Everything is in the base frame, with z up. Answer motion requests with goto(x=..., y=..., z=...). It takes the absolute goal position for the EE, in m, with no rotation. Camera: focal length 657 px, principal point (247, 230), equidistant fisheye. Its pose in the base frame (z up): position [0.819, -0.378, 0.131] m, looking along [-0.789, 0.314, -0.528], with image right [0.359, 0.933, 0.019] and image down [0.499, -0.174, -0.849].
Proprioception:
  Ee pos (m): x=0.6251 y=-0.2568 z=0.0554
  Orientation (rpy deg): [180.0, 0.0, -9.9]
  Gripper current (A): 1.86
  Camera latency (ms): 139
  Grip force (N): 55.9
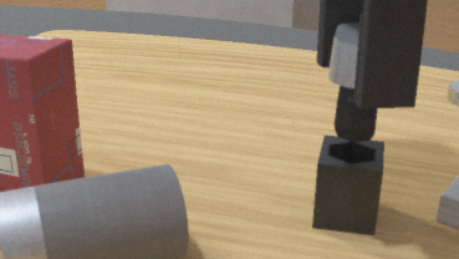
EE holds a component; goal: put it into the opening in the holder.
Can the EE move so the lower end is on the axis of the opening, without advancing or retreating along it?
goto(x=0.6253, y=-0.2570, z=0.0554)
